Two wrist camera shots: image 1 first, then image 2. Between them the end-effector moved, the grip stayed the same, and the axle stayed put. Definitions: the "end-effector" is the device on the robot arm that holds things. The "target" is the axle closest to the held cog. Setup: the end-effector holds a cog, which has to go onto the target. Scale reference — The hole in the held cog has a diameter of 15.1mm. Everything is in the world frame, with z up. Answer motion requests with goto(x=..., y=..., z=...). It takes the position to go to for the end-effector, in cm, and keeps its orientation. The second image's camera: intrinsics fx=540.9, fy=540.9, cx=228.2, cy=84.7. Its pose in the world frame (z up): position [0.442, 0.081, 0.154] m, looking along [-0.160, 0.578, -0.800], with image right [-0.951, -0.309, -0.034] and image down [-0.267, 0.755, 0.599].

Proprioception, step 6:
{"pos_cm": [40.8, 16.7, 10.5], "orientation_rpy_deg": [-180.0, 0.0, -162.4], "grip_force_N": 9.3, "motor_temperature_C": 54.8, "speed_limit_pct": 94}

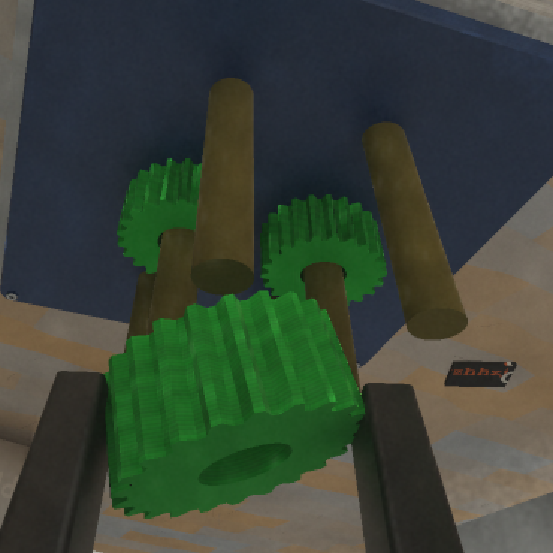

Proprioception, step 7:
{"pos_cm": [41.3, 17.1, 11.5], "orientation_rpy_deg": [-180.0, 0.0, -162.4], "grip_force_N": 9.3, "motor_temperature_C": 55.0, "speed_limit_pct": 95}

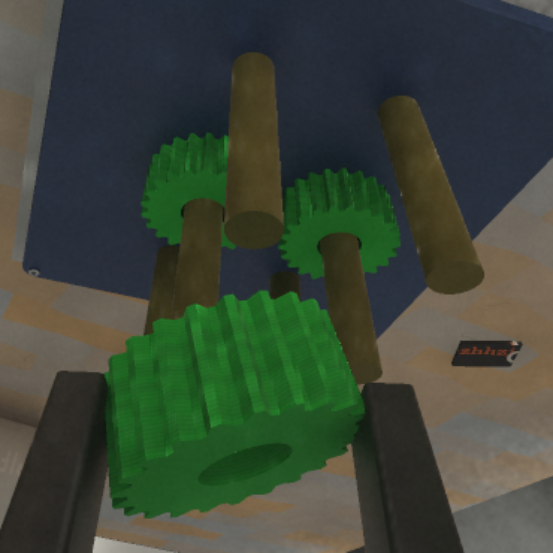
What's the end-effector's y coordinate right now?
17.1
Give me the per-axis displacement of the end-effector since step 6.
[0.5, 0.4, 1.0]
